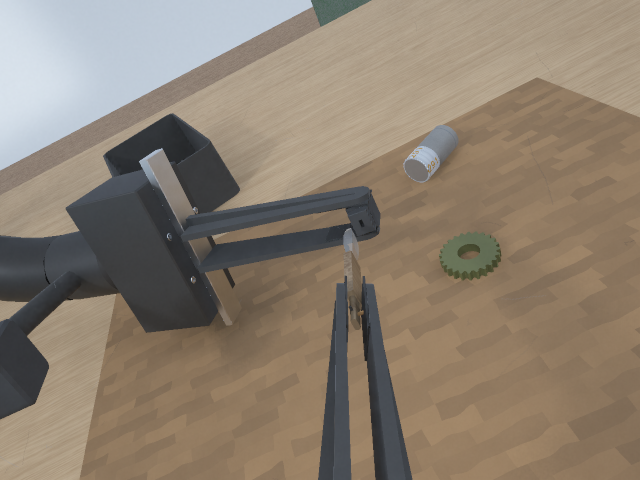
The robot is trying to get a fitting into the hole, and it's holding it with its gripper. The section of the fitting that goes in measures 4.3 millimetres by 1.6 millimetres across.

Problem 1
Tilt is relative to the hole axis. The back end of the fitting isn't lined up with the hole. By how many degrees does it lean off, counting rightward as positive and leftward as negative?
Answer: +7°

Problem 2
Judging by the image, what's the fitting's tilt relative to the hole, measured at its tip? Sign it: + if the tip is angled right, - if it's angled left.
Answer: -7°

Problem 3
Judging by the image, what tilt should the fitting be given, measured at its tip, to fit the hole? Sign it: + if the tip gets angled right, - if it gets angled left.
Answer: 7°

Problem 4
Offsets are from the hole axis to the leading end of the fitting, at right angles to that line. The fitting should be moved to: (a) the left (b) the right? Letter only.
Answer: b

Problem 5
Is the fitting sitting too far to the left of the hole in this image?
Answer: Yes

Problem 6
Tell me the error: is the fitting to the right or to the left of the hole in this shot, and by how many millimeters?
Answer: To the left, 6.1 millimeters

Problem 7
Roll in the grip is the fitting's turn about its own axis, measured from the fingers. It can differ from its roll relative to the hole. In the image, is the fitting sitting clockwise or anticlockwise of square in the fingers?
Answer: anticlockwise

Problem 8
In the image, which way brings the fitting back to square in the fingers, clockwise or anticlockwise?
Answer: clockwise

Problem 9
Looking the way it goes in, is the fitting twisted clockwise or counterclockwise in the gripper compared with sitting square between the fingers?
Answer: It's twisted counterclockwise in the gripper.
